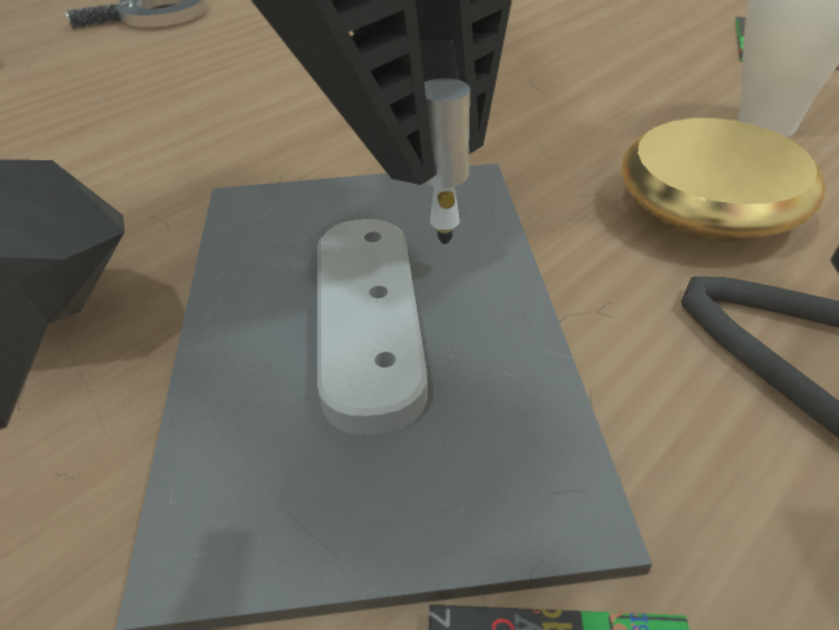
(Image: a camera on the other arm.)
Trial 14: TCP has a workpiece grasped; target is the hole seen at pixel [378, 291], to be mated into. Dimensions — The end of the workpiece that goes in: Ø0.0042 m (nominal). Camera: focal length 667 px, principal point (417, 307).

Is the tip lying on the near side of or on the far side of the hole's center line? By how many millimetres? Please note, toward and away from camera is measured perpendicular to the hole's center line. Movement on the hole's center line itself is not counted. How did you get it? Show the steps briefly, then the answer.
Tip at (444, 241), hole at (378, 291)
Gap along the axis ≈ 1.7 mm
Pushed straight in, it lands at (445, 246)
Its miss has a component of 42.1 px to the far side
Scale that way ≈ 2.43 px/mm
Offset = 42.1 / 2.43 = 17.3 mm
Answer: far side, 17.3 mm
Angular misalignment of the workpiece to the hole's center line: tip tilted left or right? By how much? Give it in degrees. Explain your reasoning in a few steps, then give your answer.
Tip at (444, 241)
30 mm back along its center line: (444, 139)
If it were straight, that would be at (444, 139)
The difference has a component of 0.0 px left
At about 4.21 px/mm, that's 0.0 / 4.21 = 0.0 mm
Its rear end leans asin(0.0 / 30) = 0° that way
Answer: 0°
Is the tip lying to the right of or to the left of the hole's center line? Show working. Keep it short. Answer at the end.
Tip at (444, 241), hole at (378, 291)
Gap along the axis ≈ 1.7 mm
Pushed straight in, it lands at (445, 246)
Its miss has a component of 68.7 px right
Scale that way ≈ 3.84 px/mm
Offset = 68.7 / 3.84 = 17.9 mm
Answer: right
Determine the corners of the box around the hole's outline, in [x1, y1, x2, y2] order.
[368, 285, 387, 298]
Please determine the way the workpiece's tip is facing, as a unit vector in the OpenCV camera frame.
[0.03, 0.74, 0.68]
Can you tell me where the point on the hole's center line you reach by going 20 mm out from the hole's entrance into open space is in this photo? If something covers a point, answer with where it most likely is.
(371, 226)
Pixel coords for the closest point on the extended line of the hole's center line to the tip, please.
(377, 286)
